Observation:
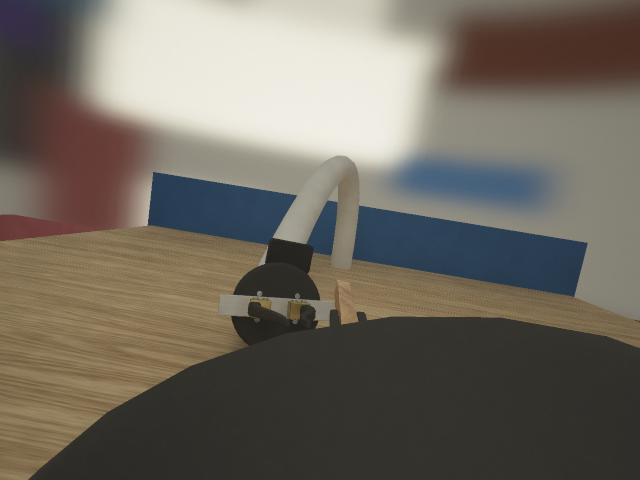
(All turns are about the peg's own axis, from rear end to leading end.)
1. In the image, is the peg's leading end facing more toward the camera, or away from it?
away
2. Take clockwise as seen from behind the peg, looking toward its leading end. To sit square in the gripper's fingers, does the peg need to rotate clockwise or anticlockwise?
anticlockwise
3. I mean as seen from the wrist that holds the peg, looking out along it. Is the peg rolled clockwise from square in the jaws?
yes
